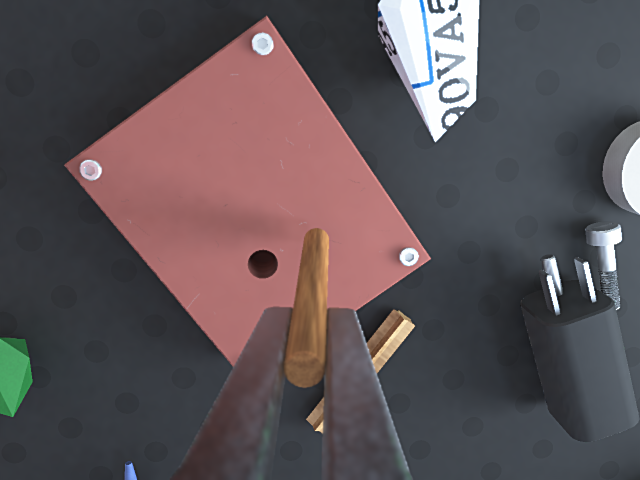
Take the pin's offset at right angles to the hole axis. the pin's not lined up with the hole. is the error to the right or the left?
to the right

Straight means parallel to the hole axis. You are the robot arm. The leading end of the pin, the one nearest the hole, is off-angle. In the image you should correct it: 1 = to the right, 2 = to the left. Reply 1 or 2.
2

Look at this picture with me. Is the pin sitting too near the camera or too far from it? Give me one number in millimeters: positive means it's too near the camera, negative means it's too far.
+7 mm

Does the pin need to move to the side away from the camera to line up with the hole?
Yes

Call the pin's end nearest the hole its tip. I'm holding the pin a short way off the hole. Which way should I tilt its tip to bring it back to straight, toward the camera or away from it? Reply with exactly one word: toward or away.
away

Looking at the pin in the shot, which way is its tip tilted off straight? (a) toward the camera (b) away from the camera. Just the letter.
a

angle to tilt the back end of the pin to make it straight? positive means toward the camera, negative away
+2°
